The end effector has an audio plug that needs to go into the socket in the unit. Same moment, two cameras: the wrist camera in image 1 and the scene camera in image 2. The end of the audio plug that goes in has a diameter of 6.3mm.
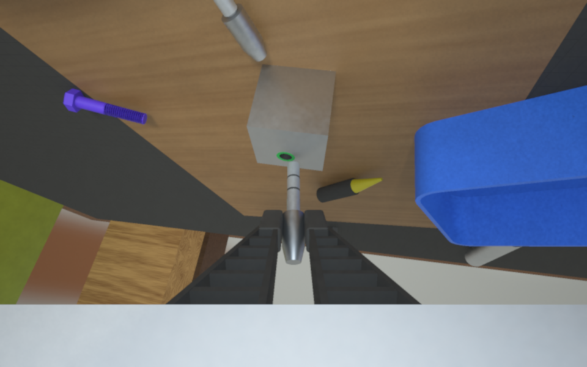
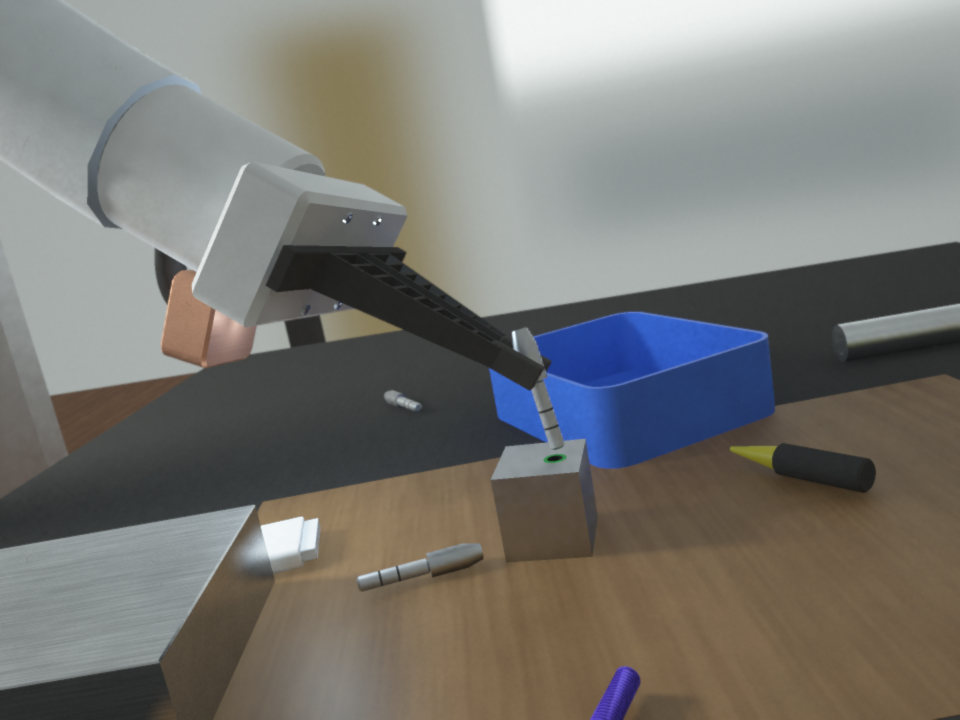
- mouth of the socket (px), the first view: (285, 156)
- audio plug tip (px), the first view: (293, 163)
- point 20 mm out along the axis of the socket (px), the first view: (279, 191)
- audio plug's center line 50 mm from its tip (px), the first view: (293, 256)
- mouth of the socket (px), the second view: (554, 458)
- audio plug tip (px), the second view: (558, 448)
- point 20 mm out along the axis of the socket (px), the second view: (547, 413)
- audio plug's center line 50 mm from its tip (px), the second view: (521, 335)
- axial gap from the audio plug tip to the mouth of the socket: 2.7 mm
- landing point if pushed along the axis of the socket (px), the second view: (559, 454)
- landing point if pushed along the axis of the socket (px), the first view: (294, 159)
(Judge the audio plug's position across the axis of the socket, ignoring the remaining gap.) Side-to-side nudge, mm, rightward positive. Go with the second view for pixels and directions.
-2.1 mm
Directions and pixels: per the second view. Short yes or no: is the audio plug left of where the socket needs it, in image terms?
No
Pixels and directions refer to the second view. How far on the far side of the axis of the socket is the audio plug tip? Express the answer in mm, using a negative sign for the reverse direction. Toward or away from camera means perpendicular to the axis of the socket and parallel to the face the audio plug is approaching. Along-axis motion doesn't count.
+4.2
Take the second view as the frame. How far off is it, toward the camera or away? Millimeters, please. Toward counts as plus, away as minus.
-4.2 mm
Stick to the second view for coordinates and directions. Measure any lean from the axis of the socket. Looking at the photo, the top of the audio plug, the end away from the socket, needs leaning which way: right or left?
right
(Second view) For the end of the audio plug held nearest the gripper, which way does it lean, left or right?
left
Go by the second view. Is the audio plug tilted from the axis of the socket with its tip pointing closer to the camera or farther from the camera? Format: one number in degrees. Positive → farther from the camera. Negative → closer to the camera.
-10
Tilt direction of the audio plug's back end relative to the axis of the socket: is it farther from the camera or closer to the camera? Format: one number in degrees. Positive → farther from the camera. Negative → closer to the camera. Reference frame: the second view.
+10
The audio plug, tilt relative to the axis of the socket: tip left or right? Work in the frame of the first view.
left
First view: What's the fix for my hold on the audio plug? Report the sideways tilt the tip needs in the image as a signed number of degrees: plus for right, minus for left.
7°
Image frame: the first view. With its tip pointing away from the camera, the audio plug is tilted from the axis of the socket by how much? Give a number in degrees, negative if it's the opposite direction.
+11
